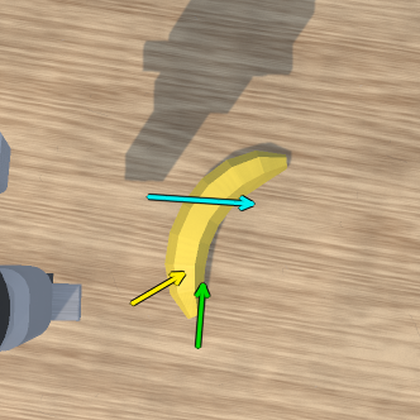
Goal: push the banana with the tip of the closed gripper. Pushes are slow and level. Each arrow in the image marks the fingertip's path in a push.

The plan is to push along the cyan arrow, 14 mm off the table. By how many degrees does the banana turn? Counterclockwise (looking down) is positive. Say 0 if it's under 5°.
-40

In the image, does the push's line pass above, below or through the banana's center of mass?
Above it

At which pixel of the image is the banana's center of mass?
(210, 220)

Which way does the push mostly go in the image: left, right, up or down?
right

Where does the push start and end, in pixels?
From (149, 196) to (251, 203)
